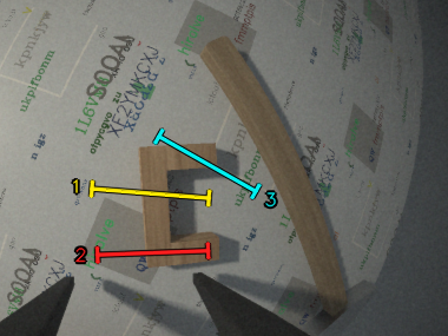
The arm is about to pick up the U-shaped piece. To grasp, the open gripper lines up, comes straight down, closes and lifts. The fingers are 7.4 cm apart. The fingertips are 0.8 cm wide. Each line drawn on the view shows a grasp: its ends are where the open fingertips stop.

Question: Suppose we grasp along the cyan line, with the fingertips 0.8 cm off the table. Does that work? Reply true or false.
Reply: false
